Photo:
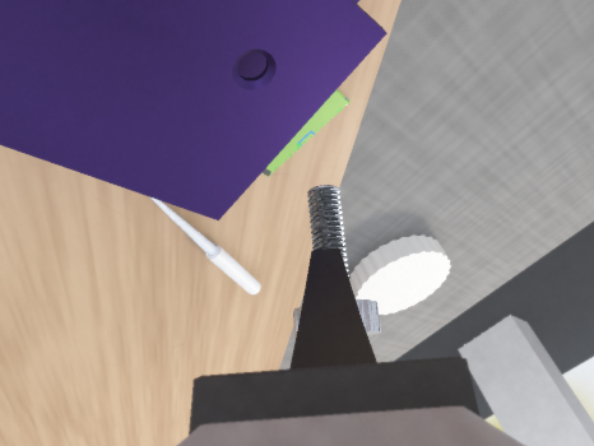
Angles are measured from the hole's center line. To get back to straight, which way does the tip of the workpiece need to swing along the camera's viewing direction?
Away from the camera

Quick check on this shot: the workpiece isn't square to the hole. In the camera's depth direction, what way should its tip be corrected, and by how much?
Away from the camera, 18.9°

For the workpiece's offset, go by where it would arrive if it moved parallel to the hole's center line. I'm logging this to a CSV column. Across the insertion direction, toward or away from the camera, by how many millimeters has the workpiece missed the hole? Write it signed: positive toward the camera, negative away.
-8.1

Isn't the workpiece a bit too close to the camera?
No

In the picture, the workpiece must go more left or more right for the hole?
More left

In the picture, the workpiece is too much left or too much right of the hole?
Too much right

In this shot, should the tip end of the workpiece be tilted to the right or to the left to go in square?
It should be tilted to the left.

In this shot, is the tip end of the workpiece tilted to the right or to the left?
It's tilted to the right.
